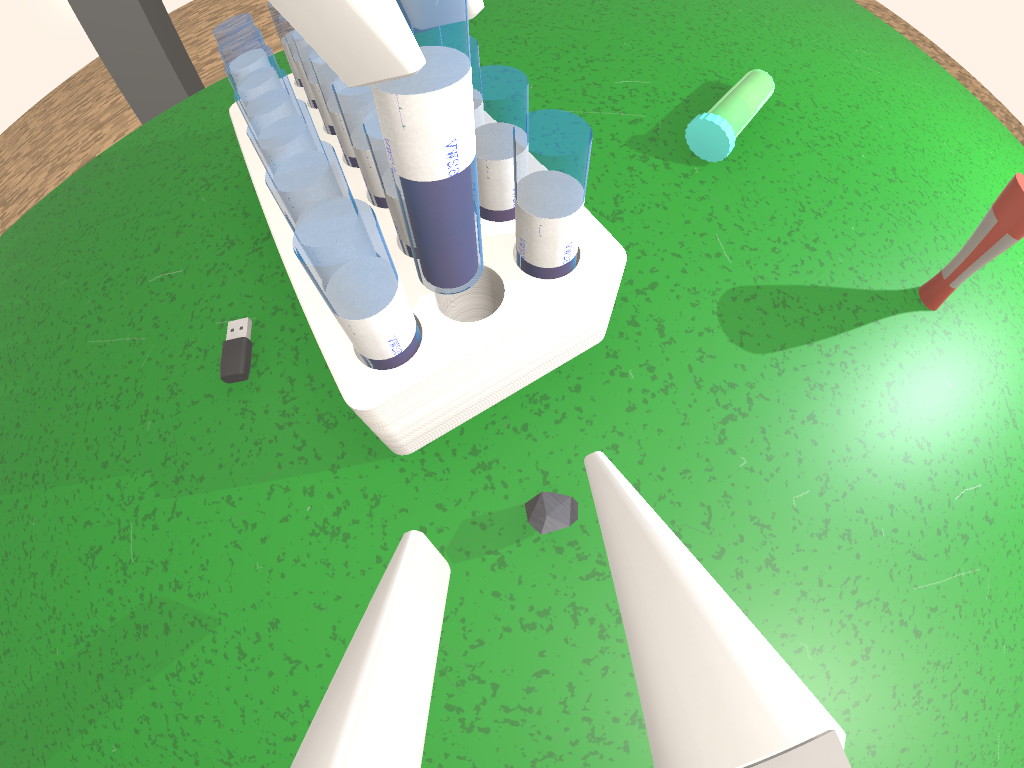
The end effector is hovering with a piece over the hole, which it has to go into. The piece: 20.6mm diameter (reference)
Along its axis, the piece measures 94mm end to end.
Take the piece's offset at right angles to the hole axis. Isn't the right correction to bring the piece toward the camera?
Yes
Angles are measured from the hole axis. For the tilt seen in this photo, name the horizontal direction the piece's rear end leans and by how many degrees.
Right, 2°
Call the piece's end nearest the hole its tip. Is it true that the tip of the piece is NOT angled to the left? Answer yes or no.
no
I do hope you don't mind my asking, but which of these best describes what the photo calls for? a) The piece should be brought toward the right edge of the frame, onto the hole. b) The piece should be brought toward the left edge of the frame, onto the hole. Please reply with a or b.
a
